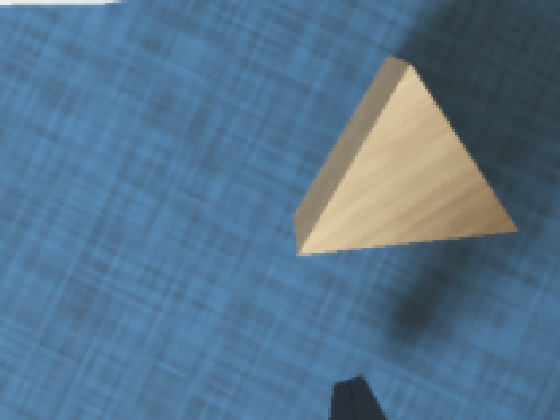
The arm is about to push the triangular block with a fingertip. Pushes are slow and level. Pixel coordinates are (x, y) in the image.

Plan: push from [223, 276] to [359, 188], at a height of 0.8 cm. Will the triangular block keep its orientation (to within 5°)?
Yes
